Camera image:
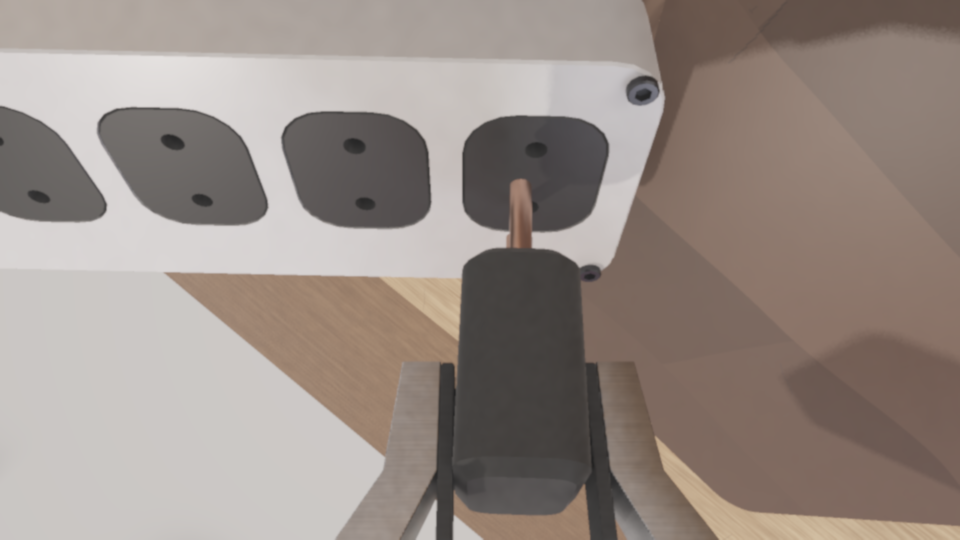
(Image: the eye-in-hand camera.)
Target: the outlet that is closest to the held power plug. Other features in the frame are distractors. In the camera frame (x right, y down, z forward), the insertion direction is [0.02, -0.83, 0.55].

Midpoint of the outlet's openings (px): (532, 180)
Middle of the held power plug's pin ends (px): (517, 211)
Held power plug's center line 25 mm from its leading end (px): (518, 315)
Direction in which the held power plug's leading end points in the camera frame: [0.03, -0.86, 0.51]

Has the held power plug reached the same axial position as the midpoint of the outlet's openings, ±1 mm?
No
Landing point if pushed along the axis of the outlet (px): (517, 183)

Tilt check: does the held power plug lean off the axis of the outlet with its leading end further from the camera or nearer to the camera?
Nearer

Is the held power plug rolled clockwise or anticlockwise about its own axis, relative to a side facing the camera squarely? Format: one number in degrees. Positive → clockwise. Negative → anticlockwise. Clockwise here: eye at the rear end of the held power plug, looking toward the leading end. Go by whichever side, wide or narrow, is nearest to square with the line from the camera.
3

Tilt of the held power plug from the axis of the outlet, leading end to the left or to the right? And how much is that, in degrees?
1° right

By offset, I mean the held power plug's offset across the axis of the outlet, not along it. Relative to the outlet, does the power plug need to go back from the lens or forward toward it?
Forward toward the lens, 0.8 mm.

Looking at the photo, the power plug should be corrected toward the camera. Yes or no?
Yes
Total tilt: 3°
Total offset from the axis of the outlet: 3.4 mm
